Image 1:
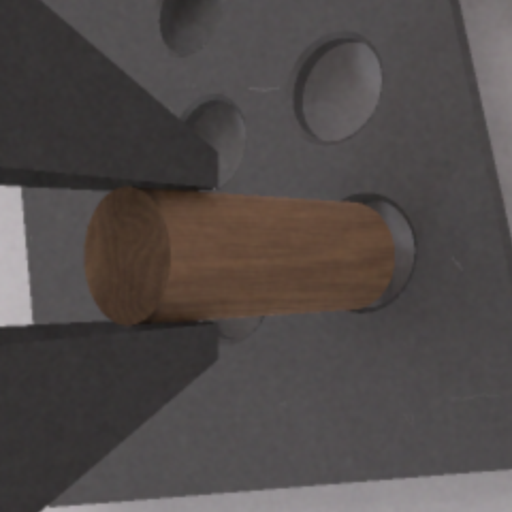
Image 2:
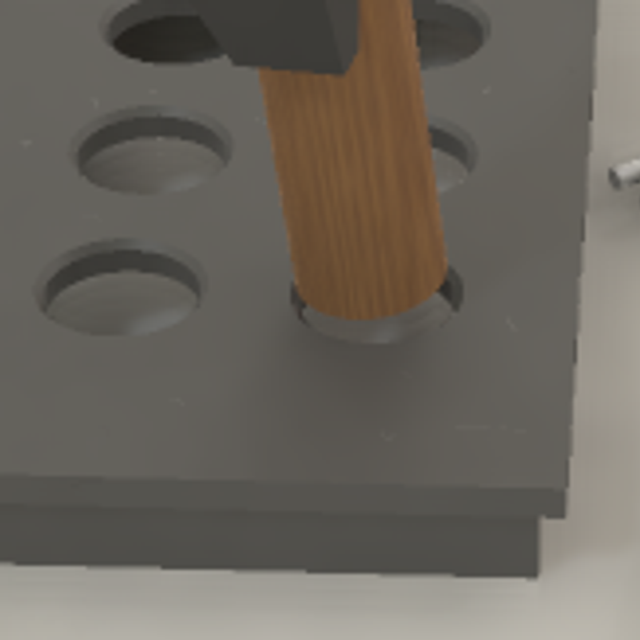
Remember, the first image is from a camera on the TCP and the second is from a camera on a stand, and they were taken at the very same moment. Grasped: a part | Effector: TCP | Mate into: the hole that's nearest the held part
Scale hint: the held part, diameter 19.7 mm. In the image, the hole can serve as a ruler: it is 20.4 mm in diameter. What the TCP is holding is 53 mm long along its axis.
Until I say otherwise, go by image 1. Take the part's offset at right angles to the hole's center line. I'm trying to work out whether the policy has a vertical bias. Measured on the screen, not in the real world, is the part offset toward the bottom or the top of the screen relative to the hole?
Bottom

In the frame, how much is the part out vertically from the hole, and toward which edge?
0.9 mm, toward the bottom edge

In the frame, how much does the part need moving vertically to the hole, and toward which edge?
0.9 mm, toward the top edge

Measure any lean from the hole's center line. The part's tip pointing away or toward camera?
toward

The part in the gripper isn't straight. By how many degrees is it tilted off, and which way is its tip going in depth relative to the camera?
3.6°, tip toward the camera

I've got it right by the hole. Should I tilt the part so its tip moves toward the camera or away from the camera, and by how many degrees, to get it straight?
Tip away from the camera, 3.6°

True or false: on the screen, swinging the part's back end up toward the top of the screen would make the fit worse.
False

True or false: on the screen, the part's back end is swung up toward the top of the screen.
False
